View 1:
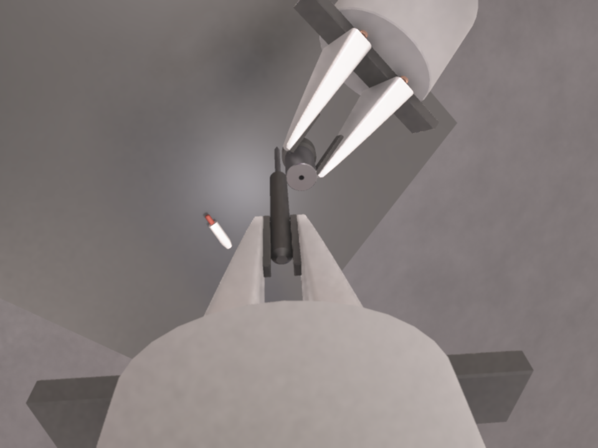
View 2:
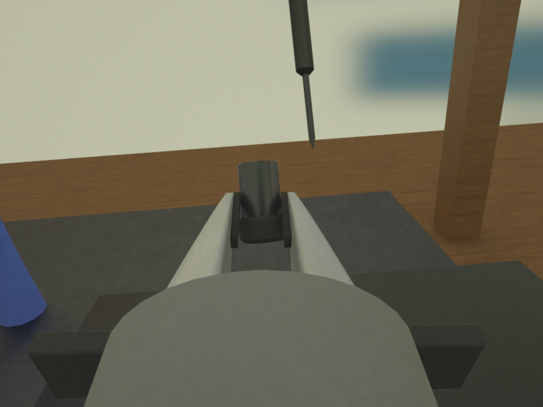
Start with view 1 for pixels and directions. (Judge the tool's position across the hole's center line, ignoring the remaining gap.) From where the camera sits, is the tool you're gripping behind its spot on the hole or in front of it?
In front
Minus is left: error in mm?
-11 mm
